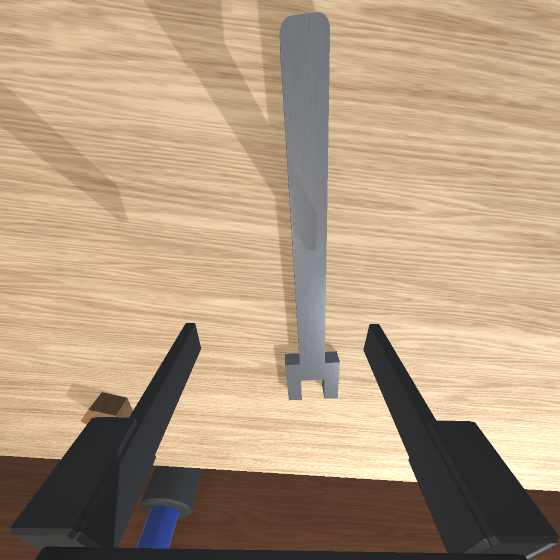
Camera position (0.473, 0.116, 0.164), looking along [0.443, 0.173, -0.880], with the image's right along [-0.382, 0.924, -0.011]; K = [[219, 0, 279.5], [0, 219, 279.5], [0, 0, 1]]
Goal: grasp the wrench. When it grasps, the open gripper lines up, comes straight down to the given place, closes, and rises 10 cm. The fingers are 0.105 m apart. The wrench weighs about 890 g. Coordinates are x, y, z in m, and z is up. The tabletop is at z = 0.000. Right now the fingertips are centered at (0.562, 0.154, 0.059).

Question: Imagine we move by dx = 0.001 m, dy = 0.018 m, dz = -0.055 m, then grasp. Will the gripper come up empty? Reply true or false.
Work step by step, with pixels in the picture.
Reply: Open fingertips: (240, 297) and (361, 298)
Their height above the table: 0.003 m
Way in: clear.
The fingers overlap it by 0.011 m from their tips.
Width at the pads: 0.024 m
Once gripped, the pads press on it head-on.
Weight: about 890 g
Center of mass: (309, 293), 0.007 m horizontally from the middle of where it's gripped
The pads can hold that.
Answer: false

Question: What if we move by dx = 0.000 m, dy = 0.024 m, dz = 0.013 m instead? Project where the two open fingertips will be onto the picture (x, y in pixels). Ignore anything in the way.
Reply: (230, 362) and (406, 363)

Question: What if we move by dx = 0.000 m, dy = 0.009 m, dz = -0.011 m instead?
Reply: (217, 328) and (371, 329)
